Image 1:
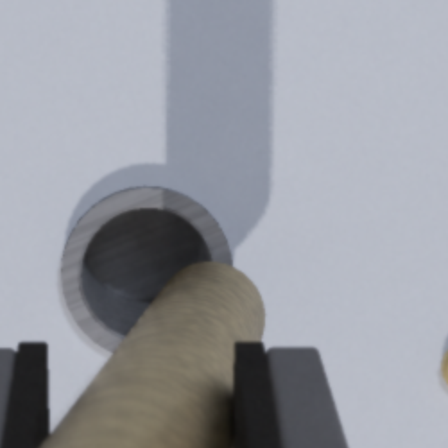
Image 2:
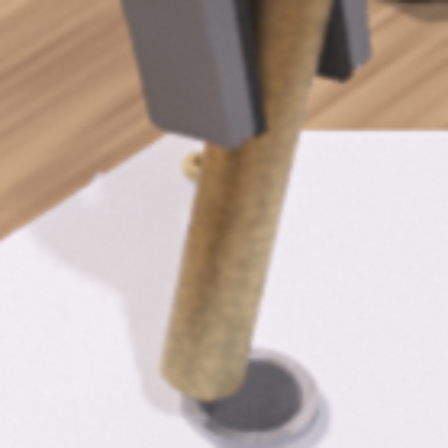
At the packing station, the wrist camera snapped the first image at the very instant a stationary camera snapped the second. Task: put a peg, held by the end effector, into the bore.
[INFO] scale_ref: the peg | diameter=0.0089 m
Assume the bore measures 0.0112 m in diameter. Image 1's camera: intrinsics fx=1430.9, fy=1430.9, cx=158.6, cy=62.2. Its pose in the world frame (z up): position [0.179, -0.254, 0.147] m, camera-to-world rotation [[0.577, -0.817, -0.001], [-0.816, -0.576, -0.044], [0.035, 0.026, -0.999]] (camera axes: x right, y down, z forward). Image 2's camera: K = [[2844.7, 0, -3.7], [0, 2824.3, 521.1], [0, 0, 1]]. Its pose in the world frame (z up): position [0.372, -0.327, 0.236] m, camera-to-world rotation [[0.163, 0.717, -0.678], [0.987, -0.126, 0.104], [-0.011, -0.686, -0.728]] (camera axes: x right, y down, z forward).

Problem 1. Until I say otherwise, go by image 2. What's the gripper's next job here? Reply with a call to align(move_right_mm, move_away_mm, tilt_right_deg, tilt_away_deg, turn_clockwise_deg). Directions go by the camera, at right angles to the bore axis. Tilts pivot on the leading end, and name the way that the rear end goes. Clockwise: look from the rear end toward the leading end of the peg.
align(5.4, 2.3, -7, -6, 0)
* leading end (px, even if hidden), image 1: (212, 313)
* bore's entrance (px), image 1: (147, 274)
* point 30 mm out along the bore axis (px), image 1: (160, 357)
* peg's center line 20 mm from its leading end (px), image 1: (187, 364)
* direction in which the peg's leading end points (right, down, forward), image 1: [0.12, 0.00, 0.99]
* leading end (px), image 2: (199, 381)
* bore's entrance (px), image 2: (250, 393)
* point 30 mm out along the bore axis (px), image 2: (266, 173)
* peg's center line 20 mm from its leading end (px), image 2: (233, 226)
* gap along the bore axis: 3.5 mm
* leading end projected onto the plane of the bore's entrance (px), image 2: (198, 405)
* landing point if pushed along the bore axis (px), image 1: (209, 305)
